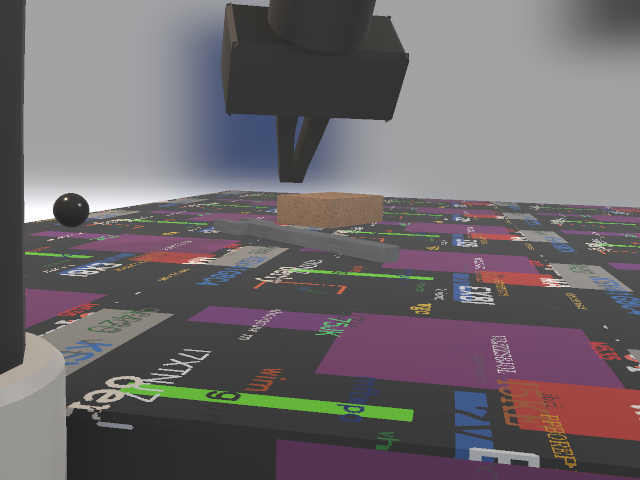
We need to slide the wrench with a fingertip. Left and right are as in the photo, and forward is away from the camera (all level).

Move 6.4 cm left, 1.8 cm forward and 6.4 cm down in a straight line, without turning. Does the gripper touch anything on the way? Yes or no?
Yes
